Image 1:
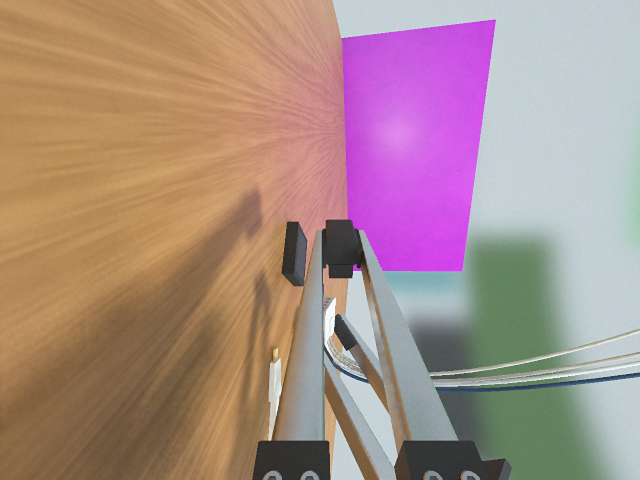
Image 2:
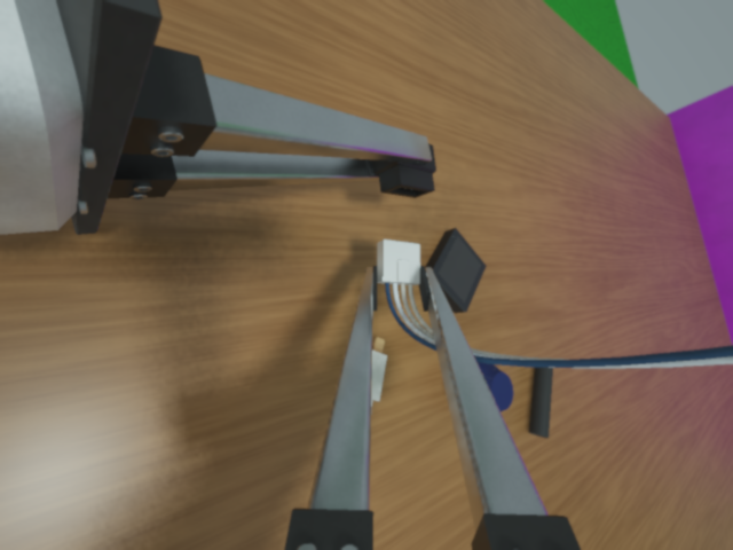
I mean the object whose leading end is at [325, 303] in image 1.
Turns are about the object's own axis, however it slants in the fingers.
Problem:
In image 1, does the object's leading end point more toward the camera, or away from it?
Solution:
toward

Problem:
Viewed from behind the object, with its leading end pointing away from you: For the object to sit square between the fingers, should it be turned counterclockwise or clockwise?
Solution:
counterclockwise

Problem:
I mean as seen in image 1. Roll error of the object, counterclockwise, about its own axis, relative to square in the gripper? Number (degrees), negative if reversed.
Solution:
25
